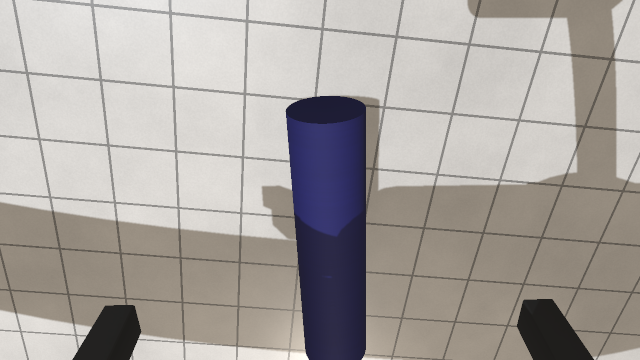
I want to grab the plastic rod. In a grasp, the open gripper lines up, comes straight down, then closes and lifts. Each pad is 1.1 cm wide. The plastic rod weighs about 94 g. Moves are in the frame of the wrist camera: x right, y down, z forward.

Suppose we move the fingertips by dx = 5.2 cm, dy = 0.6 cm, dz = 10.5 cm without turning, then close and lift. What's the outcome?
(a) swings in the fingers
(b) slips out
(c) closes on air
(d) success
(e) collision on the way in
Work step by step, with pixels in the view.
Open fingertips: (320, 271) and (537, 268)
Their height above the table: 0.5 cm
Way in: a finger hits the plastic rod at (321, 298).
Answer: e

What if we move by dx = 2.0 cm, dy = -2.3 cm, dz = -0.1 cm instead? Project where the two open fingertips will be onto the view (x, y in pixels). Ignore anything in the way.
(207, 240) and (592, 235)

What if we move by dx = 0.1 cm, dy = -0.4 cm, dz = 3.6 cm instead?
(177, 279) and (480, 274)
